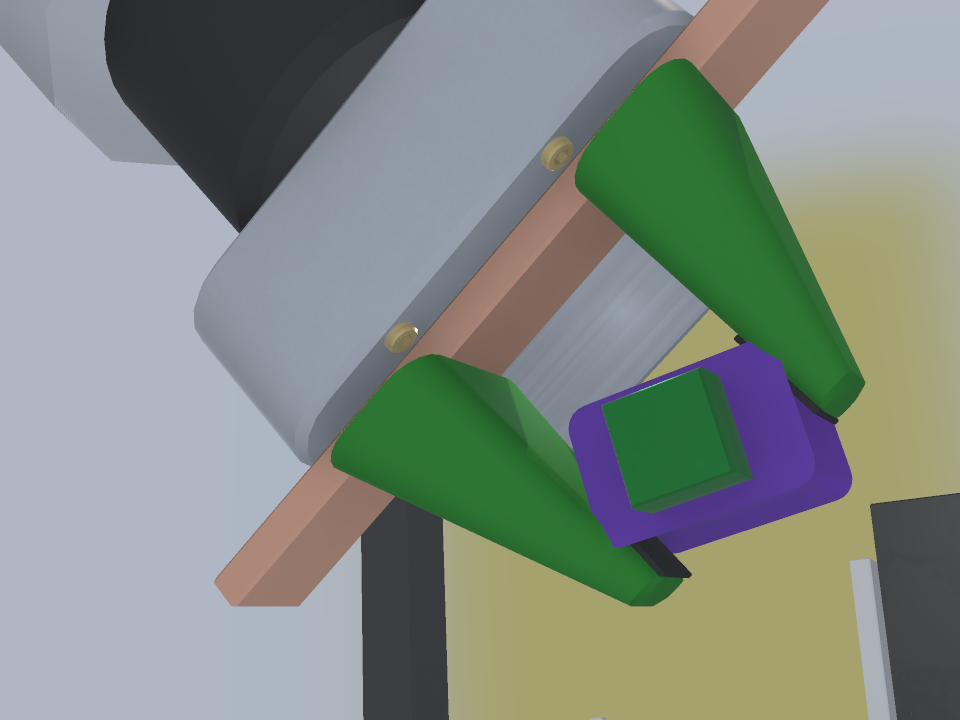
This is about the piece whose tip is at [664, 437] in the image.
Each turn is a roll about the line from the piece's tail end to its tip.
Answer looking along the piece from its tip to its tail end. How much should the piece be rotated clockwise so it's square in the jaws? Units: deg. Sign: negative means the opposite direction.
-27

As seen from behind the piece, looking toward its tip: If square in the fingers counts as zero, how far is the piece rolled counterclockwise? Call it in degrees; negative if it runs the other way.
27

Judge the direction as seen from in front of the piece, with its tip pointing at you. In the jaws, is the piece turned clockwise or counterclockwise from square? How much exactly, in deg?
clockwise, 27°
